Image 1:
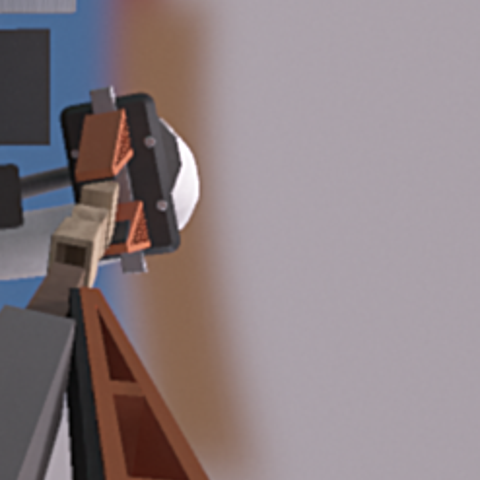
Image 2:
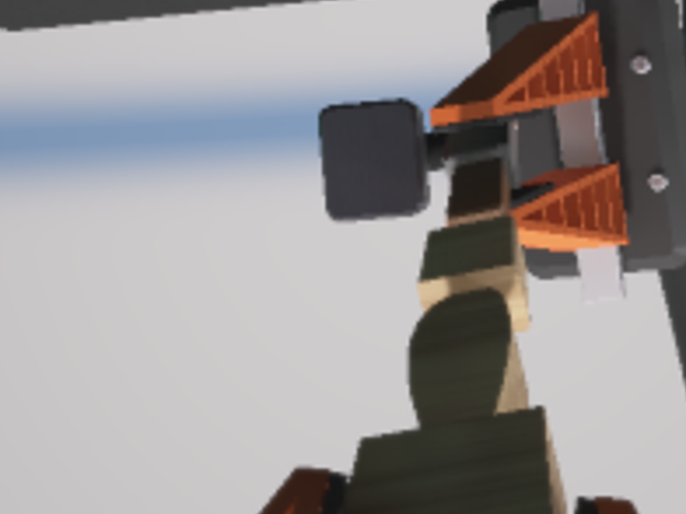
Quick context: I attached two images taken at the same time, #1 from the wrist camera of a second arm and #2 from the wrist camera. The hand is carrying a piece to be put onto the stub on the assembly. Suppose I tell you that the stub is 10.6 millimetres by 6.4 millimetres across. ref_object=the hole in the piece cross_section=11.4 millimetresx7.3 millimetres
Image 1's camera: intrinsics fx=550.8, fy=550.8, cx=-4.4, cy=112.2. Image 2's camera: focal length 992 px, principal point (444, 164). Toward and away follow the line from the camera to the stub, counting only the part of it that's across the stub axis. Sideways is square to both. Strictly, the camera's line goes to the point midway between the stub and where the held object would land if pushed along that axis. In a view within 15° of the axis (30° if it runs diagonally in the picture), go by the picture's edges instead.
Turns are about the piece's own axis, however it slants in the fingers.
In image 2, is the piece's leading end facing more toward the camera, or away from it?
Away

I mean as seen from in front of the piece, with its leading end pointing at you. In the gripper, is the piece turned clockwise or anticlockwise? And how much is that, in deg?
Clockwise, 18 degrees

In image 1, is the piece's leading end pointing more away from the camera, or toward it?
Toward

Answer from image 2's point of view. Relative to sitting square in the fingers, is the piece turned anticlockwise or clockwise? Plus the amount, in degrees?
Anticlockwise, 18 degrees
